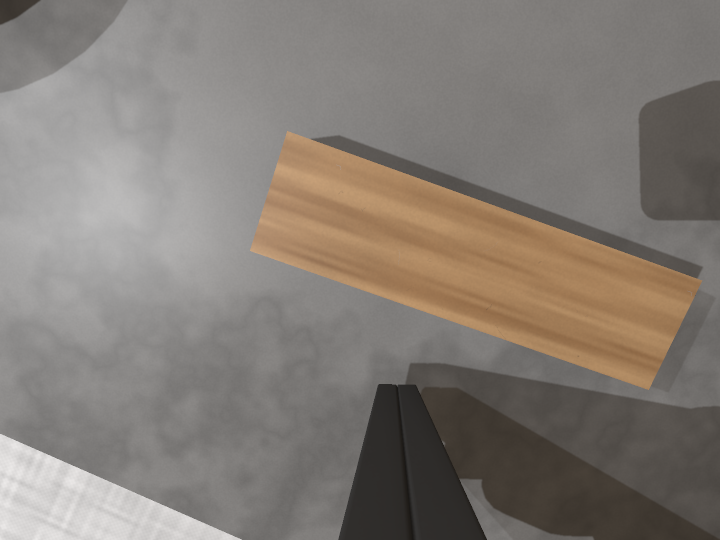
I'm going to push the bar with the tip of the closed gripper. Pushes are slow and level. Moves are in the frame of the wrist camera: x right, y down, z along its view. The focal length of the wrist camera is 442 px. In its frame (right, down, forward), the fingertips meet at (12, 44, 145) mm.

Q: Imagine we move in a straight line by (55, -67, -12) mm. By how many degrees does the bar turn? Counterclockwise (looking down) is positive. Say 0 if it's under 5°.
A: 39

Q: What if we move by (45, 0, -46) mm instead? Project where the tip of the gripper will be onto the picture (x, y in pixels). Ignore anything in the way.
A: (612, 464)

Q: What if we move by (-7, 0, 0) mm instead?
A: (375, 403)

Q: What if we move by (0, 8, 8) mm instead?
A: (394, 418)
